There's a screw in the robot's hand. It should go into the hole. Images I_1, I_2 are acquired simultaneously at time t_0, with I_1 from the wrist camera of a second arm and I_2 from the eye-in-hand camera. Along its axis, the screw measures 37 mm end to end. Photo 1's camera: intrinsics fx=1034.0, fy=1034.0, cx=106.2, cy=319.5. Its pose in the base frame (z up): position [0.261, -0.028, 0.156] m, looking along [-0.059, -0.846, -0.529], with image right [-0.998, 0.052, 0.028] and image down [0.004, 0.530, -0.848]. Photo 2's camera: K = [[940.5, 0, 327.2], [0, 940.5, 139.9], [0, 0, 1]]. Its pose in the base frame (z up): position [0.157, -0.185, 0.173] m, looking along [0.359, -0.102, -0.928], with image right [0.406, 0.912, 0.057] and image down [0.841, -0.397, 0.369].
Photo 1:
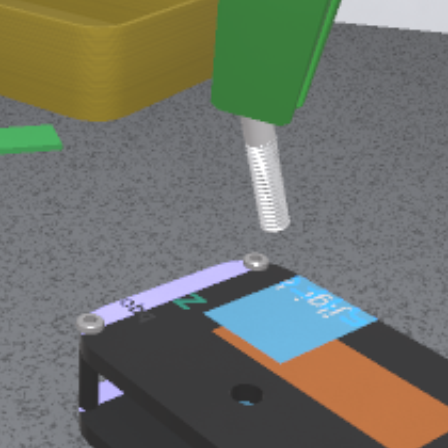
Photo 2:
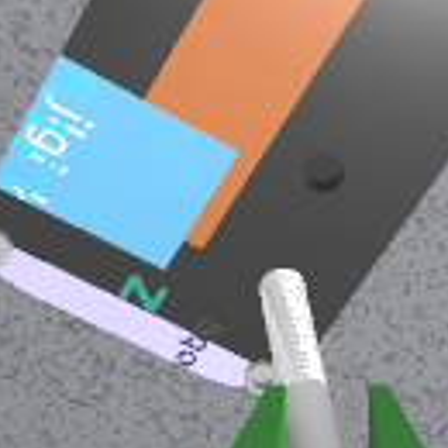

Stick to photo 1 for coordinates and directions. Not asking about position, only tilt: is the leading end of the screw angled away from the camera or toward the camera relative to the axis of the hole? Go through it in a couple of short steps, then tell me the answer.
If it were straight, the screw would be seen about 64° from end-on
It's seen about 60° from end-on
Its tail end leans 64 - 60 = 4° toward the camera, so its leading end points away from the camera
Answer: away
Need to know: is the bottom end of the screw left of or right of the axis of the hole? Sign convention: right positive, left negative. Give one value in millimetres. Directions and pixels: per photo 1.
+1.4
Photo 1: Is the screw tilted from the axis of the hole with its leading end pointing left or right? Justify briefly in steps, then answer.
Leading end at [275, 225]
20 mm back along its center line: [259, 134]
If it were straight, that would be at [287, 130]
The difference has a component of 27.1 px left
At about 5.34 px/mm, that's 27.1 / 5.34 = 5.1 mm
Its tail end leans asin(5.1 / 20) = 15° that way, so its leading end points right
Answer: right
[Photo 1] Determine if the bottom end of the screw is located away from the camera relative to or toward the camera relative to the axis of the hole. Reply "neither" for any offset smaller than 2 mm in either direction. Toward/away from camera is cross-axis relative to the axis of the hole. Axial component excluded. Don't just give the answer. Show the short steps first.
Photo 1: leading end at [275, 225], hole at [247, 393]
Photo 2: leading end at [281, 283], hole at [323, 172]
Let g be the gap along the axis, d the offset away from photo 1's camera, and s the offset to the right in photo 1
s ≈ 1.4 mm
In photo 1 it looks 34.1 mm out along the axis: 0.82 g + 0.58 d = 34.1
In photo 2 it looks -7.5 mm across the axis (right is positive): -1.0 d - 0.06 s = -7.5
Solving: g = 36.3 mm, d = 7.4 mm
Answer: away
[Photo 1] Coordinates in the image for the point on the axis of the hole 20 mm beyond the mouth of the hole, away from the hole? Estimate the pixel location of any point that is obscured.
[256, 313]
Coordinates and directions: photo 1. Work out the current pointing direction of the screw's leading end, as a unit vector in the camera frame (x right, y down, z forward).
[0.24, 0.81, 0.54]
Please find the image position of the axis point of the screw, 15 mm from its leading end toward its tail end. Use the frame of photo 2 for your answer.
[299, 370]
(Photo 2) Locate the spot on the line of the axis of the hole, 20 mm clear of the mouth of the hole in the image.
[330, 226]
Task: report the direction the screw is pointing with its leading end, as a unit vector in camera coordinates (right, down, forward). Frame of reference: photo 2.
[-0.18, -0.57, 0.80]
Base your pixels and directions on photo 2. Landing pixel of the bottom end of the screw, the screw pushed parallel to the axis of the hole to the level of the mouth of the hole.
[279, 173]
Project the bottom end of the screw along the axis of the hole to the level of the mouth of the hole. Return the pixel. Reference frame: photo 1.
[256, 375]
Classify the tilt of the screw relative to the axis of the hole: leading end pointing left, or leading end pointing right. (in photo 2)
left
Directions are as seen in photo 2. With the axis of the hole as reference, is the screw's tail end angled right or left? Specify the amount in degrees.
right, 6°
